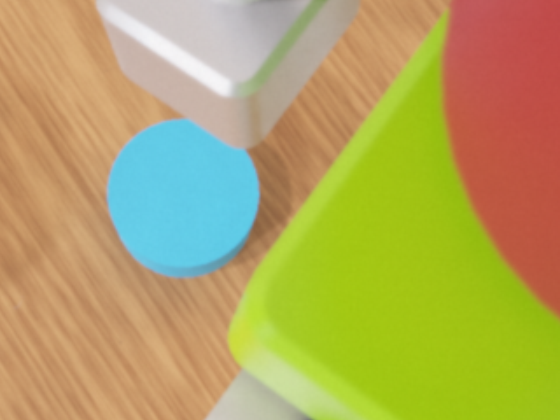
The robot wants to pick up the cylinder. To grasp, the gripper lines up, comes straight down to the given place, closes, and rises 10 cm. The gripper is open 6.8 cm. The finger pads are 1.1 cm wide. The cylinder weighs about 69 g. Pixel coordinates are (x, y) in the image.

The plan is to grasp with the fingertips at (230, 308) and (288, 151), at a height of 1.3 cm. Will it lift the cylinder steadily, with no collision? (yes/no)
no
